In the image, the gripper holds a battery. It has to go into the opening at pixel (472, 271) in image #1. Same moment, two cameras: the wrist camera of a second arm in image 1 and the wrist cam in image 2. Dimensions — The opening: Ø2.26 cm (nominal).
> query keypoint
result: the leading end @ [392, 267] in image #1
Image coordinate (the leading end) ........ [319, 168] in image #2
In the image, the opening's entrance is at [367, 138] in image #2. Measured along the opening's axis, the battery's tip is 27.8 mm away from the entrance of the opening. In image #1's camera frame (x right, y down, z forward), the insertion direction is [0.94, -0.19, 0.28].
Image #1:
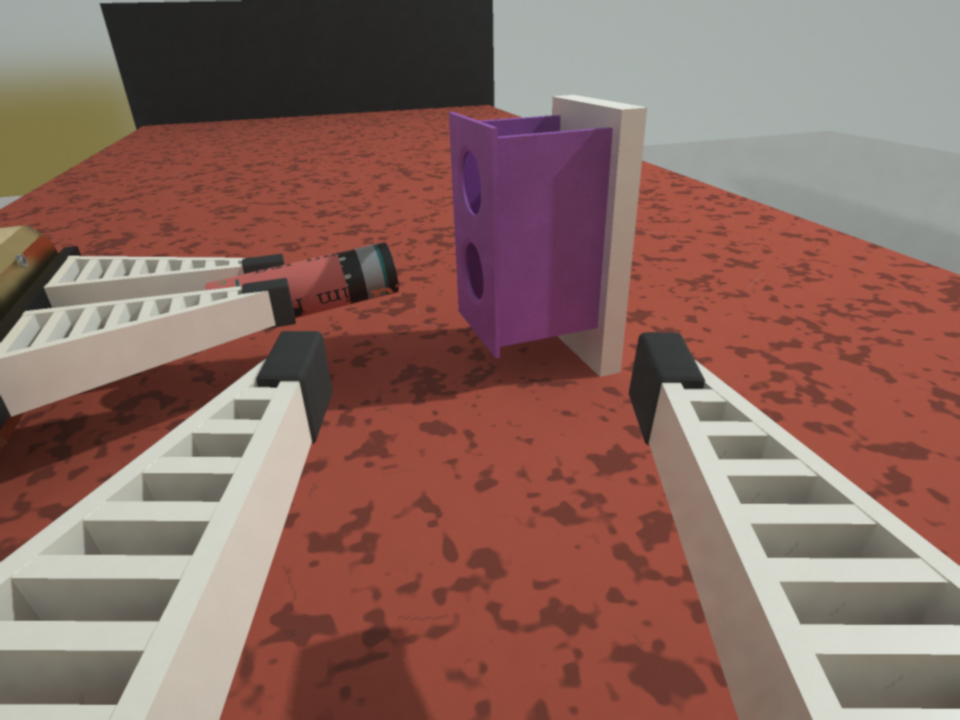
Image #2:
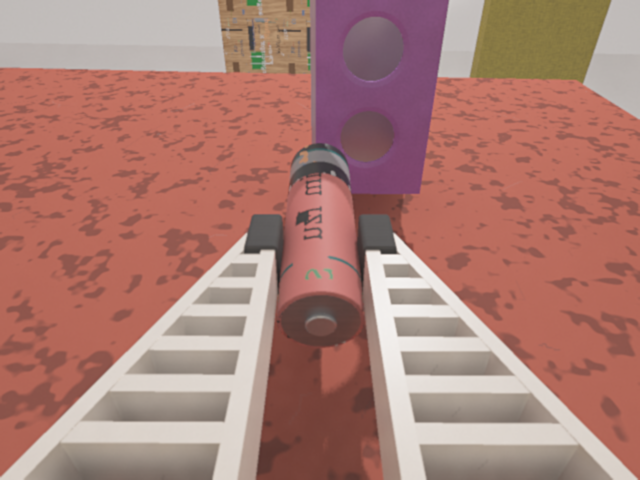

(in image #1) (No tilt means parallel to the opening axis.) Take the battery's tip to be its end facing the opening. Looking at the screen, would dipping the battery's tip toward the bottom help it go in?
Yes
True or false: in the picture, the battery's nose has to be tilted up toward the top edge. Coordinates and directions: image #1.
False
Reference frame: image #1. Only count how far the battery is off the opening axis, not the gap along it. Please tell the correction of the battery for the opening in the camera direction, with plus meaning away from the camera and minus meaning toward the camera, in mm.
-19 mm
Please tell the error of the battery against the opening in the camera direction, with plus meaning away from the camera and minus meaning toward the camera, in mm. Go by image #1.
+19 mm
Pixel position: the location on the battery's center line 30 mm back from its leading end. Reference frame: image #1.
[318, 284]
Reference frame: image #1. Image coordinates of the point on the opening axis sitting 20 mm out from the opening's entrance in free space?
[422, 279]
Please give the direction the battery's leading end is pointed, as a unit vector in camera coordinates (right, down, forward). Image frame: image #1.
[0.93, -0.27, 0.24]
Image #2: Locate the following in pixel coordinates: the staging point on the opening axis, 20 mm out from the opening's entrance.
[372, 158]
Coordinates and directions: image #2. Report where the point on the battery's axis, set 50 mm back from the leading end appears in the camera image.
[320, 264]
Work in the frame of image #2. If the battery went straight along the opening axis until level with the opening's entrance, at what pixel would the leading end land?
[319, 139]
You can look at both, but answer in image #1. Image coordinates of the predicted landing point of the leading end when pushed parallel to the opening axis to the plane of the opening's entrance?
[457, 257]
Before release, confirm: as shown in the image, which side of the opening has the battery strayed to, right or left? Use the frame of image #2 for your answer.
Left
